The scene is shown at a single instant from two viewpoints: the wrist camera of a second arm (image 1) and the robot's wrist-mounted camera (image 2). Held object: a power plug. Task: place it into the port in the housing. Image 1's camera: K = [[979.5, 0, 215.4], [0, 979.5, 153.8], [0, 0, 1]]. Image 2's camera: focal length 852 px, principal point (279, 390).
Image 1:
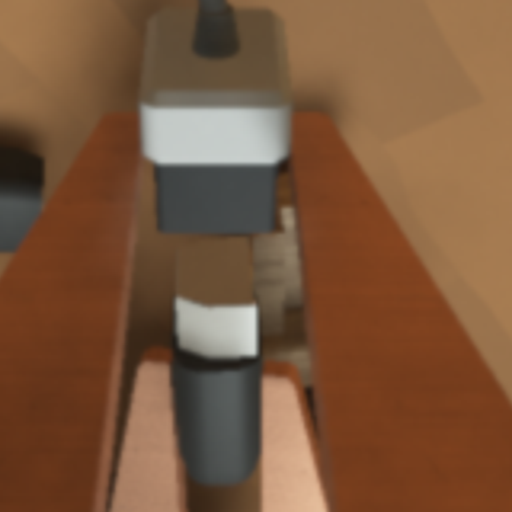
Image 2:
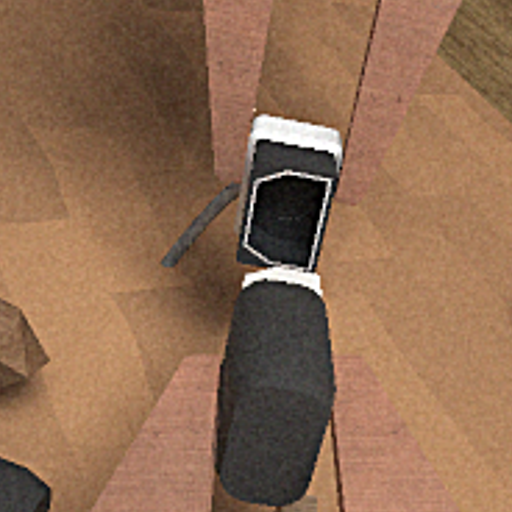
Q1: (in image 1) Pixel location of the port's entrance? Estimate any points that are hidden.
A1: (215, 183)

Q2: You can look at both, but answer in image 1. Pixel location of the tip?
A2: (214, 270)

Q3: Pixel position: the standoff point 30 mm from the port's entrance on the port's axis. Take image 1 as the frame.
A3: (215, 322)

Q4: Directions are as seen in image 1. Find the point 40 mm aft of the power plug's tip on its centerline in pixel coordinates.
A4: (220, 430)

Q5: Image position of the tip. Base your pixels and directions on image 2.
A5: (272, 313)

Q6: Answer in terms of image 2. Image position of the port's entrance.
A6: (285, 220)

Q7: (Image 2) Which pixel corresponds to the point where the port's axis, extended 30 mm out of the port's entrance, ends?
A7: (280, 292)

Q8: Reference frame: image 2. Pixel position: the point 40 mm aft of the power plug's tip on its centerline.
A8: (272, 437)

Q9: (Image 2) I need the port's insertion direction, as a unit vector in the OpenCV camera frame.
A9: [0.03, -0.59, 0.81]

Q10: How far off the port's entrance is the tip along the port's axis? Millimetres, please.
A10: 25 mm

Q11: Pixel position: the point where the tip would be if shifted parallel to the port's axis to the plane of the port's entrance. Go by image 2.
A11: (277, 252)

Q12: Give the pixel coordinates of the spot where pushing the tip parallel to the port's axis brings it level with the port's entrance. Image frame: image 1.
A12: (214, 154)

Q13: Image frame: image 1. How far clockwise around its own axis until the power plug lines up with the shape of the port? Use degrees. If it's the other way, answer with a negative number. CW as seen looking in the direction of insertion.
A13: -2

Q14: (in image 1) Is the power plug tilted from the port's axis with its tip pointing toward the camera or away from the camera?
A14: Away

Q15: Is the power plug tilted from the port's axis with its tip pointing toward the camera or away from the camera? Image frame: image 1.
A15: Away

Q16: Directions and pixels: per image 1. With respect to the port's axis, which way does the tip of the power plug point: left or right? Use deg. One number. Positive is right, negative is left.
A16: -2

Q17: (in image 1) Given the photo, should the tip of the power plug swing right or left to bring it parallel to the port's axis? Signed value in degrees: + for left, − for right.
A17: -2

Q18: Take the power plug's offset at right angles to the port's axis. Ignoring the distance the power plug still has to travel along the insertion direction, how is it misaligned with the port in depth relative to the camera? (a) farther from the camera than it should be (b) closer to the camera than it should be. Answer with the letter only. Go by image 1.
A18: a

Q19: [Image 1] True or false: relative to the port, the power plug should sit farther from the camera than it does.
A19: False

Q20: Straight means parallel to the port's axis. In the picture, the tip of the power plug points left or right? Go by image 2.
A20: left

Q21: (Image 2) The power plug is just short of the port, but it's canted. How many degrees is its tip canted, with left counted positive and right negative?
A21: +2°
